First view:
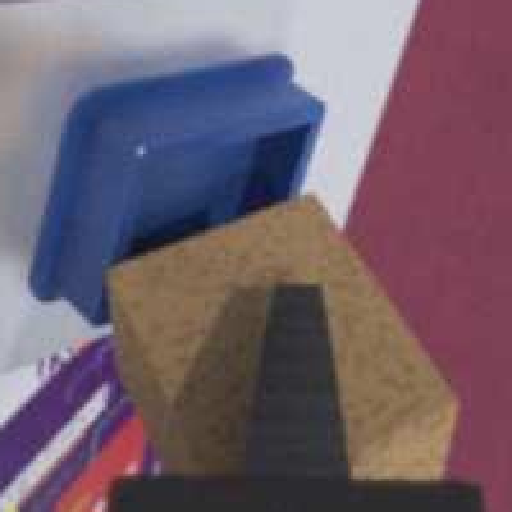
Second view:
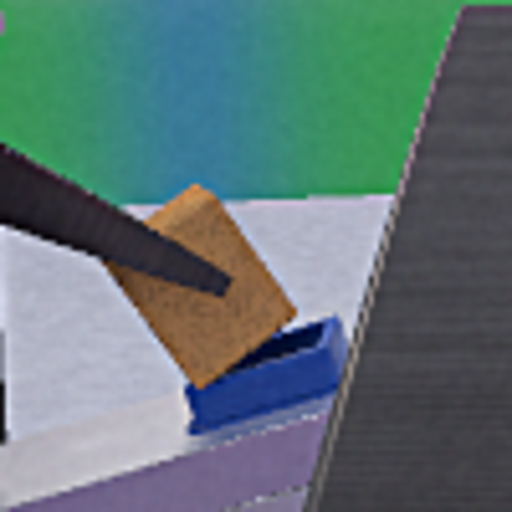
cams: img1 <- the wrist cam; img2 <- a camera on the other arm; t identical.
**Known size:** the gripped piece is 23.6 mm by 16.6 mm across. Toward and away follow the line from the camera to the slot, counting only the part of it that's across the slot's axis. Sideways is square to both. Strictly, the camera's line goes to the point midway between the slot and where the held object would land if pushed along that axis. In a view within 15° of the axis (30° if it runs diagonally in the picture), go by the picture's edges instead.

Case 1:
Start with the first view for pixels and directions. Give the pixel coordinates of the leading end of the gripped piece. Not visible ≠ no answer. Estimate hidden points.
(211, 273)
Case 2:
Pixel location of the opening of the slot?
(217, 211)
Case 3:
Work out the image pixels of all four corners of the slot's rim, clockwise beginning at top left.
(149, 165), (312, 122), (272, 248), (111, 309)
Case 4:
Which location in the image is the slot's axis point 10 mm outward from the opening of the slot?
(279, 262)
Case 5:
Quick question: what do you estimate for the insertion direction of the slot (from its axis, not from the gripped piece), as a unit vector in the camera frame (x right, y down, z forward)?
[-0.69, -0.42, 0.59]
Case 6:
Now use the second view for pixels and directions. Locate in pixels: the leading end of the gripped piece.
(241, 344)
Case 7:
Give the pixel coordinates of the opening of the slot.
(263, 350)
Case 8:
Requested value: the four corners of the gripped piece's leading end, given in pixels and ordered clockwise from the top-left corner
(187, 371), (277, 303), (296, 317), (202, 389)
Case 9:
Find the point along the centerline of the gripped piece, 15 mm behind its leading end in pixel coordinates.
(197, 284)
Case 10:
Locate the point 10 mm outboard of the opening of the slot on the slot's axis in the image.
(246, 303)
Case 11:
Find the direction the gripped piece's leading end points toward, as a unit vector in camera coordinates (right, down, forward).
[0.52, 0.81, 0.26]
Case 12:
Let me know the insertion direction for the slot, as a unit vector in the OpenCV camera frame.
[0.30, 0.94, 0.13]
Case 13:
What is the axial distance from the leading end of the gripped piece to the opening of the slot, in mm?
3.6 mm
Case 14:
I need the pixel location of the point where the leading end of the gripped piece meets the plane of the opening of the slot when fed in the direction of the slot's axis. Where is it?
(247, 362)
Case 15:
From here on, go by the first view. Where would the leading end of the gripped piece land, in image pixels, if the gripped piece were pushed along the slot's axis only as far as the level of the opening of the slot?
(189, 255)
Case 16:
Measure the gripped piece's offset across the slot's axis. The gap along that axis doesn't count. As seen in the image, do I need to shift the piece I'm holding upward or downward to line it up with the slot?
upward
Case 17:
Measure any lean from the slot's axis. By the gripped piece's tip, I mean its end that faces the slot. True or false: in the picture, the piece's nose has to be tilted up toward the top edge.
False
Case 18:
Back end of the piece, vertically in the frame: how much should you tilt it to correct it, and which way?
16°, up
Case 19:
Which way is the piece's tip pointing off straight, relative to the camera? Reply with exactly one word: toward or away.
away
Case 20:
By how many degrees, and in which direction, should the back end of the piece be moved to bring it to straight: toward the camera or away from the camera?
6°, away from the camera
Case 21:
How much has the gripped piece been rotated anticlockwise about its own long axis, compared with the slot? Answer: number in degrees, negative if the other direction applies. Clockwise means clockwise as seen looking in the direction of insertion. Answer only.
21
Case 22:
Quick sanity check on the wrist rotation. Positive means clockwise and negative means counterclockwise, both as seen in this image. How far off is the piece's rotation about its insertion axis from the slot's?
-21°
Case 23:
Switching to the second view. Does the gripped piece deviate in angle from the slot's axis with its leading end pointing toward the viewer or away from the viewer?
Away
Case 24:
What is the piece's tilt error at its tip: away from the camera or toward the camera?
The tip is off by 5° away from the camera.
